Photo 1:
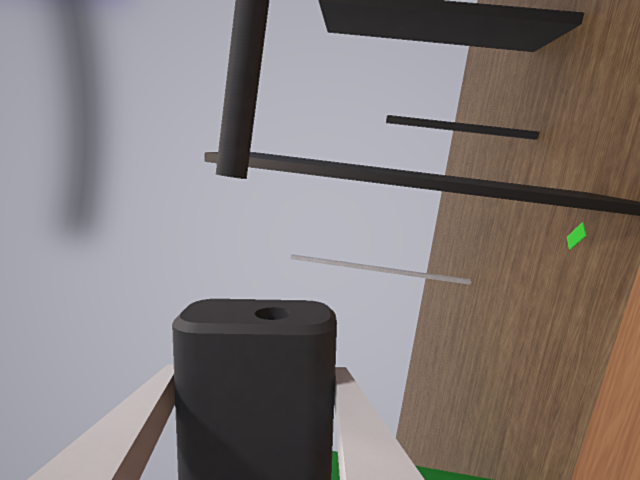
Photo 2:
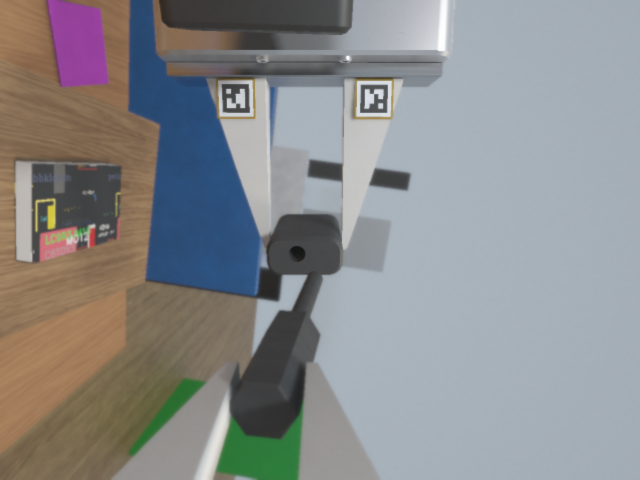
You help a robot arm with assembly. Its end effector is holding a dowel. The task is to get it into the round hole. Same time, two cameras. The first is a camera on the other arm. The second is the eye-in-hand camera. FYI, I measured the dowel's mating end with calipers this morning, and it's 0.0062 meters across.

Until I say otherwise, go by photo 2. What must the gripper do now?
Swing the dowel's tail end 8° right, pivoting on its tip. Shift the dowel 8.5 mm left and 1.1 mm away from the camera. Then push it straight in.
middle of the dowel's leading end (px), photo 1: [231, 176]
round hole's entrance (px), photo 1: [272, 313]
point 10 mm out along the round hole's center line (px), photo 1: [272, 268]
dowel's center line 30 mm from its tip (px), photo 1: [250, 18]
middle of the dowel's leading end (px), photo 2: [314, 278]
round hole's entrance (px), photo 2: [297, 253]
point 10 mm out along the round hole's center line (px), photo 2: [295, 261]
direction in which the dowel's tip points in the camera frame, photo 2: [0.14, -0.28, 0.95]
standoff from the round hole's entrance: 28.9 mm
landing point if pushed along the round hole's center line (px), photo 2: [316, 253]
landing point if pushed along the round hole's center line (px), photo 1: [232, 312]
